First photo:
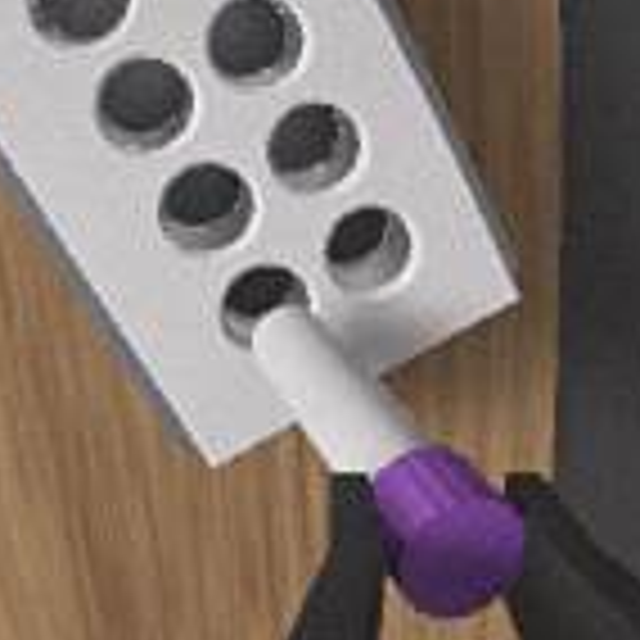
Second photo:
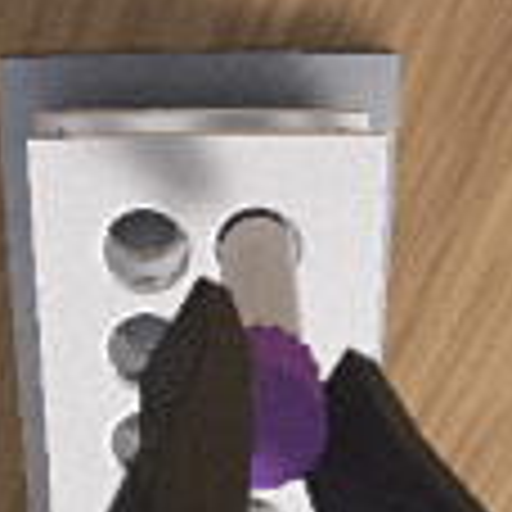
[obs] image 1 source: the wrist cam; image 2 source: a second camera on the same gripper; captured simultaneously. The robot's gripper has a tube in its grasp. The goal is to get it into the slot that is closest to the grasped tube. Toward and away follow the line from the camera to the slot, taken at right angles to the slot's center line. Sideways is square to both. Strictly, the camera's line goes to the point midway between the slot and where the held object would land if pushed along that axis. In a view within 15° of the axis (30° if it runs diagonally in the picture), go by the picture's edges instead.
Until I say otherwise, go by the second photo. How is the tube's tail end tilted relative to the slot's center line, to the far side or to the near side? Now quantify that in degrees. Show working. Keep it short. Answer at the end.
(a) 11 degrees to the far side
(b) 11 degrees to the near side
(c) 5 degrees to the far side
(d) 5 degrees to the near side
If it were straight, the tube would be seen about 21° from end-on
It's seen about 16° from end-on
Its tail end leans 21 - 16 = 5° to the near side, so its tip points to the far side
Answer: d
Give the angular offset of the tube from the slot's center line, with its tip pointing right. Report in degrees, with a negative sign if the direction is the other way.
4
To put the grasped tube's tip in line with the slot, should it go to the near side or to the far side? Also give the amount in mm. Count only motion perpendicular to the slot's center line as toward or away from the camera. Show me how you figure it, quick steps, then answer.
The second photo: tip at (259, 251), slot at (256, 248)
The first photo: tip at (287, 339), slot at (269, 309)
Let g be the gap along the axis, d the offset away from the second photo's camera, and s the offset to the right in the second photo
s ≈ 0.4 mm
In the second photo it looks 0.6 mm out along the axis: 0.36 g + 0.93 d = 0.6
In the first photo it looks 6.2 mm out along the axis: 0.35 g - 0.88 d + 0.32 s = 6.2
Solving: g = 9.6 mm, d = -3.1 mm
Answer: 3.1 mm to the far side
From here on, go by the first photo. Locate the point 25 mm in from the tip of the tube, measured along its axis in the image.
(332, 394)
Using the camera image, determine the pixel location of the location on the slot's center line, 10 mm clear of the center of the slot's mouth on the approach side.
(277, 327)
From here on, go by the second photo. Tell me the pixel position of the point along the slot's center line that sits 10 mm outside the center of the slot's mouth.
(261, 267)
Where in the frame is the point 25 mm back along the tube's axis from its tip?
(259, 295)
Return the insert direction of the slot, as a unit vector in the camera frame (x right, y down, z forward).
[0.06, -0.47, 0.88]
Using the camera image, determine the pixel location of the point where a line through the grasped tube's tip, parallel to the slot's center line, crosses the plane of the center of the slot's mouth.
(254, 234)
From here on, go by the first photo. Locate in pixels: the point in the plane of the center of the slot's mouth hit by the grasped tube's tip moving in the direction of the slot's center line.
(278, 321)
